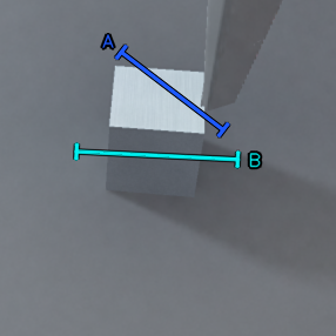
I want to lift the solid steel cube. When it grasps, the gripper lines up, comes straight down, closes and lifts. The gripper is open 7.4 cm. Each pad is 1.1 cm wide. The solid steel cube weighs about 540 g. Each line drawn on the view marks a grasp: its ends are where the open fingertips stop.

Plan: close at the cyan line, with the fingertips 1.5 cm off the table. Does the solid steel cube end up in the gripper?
Yes
